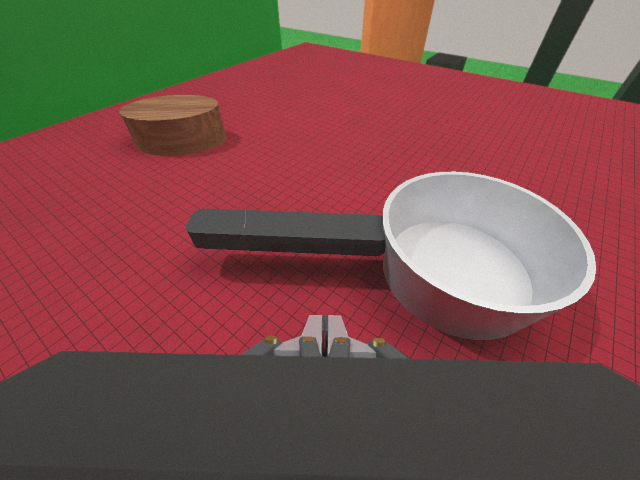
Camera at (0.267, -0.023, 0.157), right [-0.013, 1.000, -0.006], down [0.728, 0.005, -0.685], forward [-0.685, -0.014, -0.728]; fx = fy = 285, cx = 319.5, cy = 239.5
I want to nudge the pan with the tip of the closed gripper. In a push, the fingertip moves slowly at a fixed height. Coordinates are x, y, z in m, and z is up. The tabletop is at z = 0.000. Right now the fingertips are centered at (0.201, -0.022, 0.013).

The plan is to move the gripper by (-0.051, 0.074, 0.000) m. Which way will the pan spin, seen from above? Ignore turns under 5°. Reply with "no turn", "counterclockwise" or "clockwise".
no turn
